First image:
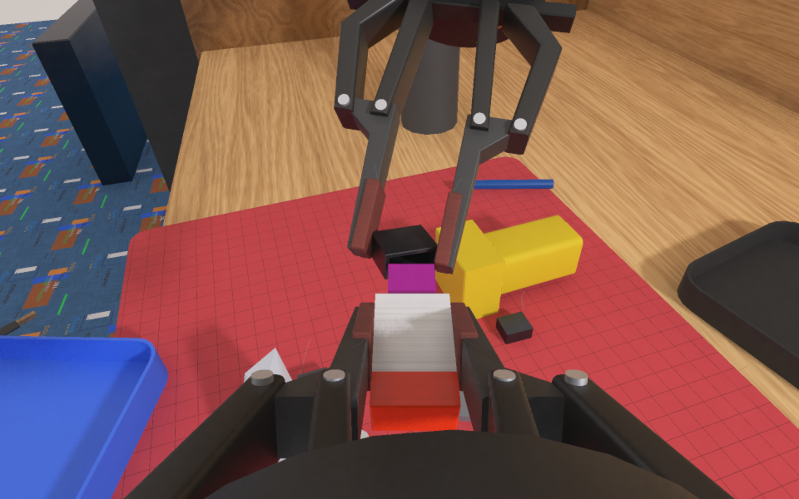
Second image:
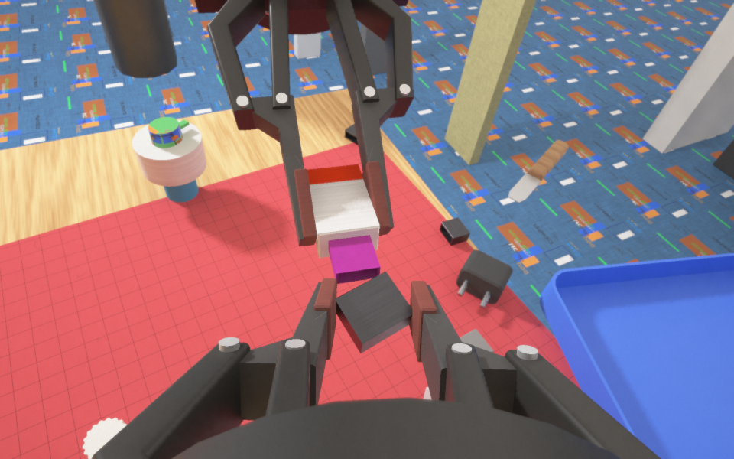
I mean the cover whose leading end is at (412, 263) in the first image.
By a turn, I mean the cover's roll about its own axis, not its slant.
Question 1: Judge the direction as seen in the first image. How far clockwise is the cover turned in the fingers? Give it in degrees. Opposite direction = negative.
-3

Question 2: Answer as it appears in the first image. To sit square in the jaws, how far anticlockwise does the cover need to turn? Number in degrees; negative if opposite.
-3

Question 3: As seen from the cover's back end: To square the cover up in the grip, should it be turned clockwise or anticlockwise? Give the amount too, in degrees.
anticlockwise, 3 degrees
